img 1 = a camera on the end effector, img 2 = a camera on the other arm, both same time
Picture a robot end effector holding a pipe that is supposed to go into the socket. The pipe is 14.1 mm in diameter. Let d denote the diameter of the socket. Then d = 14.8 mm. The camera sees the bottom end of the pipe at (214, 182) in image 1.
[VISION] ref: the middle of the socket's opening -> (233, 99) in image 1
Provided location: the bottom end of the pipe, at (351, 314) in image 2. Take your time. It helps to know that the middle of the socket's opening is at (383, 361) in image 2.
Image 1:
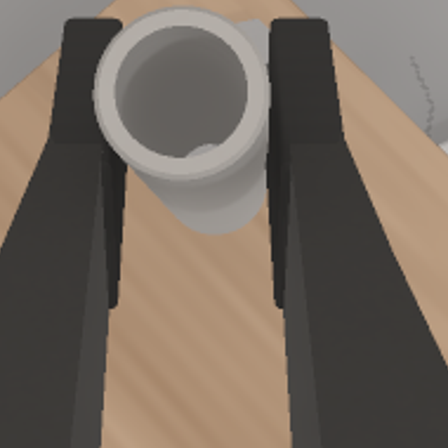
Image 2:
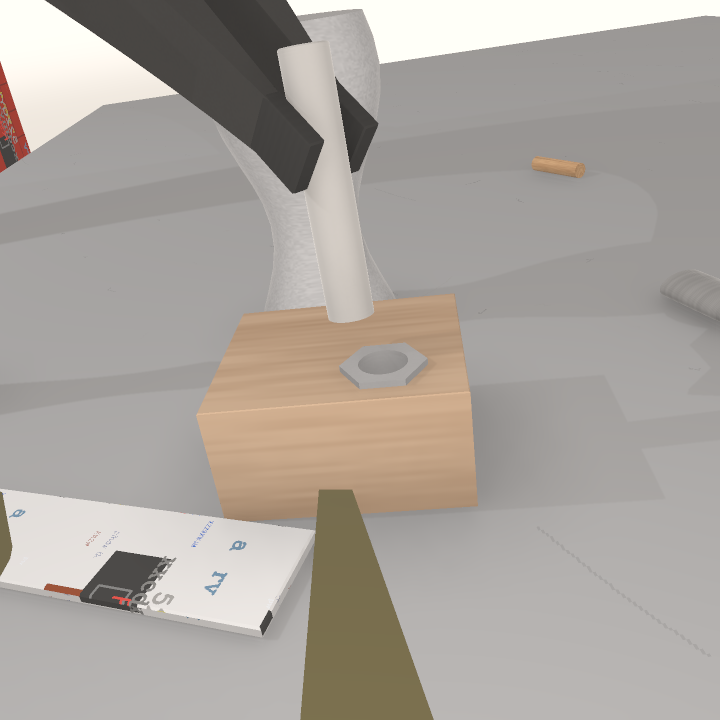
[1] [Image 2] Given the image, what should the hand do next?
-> Swing the pipe's upper end 6° toward the camera, pivoting on its bottom. Move the pipe 7.4 mm right and 12.8 mm toward the camera. Then slide it straight in.

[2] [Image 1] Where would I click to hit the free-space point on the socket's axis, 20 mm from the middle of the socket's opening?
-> (237, 59)

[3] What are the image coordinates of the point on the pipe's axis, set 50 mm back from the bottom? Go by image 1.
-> (196, 134)

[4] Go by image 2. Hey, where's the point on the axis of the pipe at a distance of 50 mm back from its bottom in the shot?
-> (320, 145)

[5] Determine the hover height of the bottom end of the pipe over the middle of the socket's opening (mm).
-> 10.7 mm

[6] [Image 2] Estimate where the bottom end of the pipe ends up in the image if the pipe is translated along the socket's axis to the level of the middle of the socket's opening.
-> (355, 346)

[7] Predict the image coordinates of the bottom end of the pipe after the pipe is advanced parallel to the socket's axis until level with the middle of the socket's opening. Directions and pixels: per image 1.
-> (214, 197)

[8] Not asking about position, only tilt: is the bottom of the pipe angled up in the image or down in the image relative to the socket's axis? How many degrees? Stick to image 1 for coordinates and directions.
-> up, 6°

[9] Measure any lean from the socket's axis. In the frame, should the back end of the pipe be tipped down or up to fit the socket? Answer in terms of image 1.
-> up
